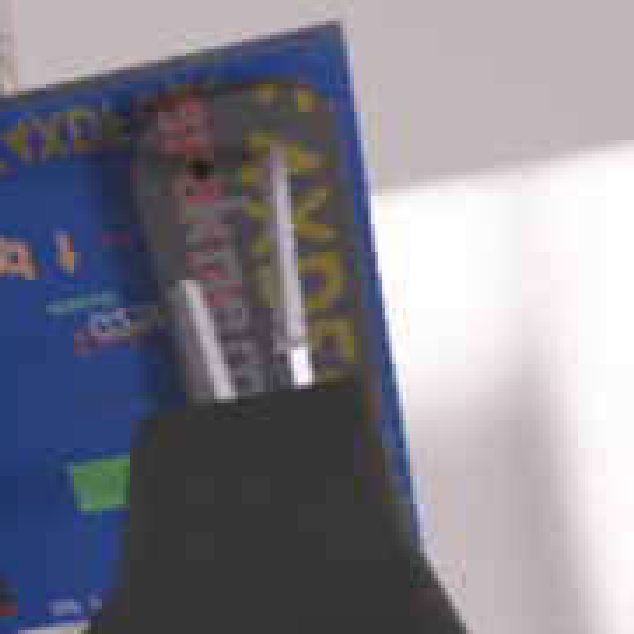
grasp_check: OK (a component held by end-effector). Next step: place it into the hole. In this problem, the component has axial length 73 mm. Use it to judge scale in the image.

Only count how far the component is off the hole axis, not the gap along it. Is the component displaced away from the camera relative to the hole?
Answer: No
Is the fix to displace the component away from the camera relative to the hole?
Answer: Yes
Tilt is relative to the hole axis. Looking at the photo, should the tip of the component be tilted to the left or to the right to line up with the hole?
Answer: To the right.
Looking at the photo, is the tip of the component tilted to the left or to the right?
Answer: To the left.
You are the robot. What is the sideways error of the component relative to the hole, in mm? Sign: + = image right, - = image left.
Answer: -1.2 mm
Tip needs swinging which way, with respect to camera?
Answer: Toward the camera.
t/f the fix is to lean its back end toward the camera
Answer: false
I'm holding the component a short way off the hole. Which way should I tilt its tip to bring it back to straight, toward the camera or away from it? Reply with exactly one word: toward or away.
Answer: toward
